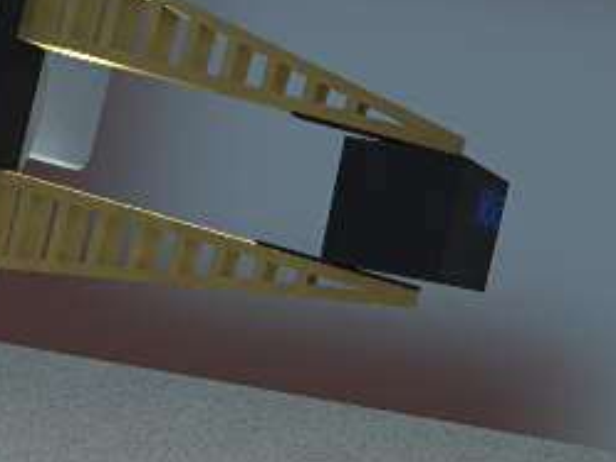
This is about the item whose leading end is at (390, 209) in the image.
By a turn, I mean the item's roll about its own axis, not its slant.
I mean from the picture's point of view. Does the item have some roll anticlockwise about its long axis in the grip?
Yes
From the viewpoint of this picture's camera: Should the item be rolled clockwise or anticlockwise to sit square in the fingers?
Clockwise
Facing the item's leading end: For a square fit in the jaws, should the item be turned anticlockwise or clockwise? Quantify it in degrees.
Clockwise, 5 degrees
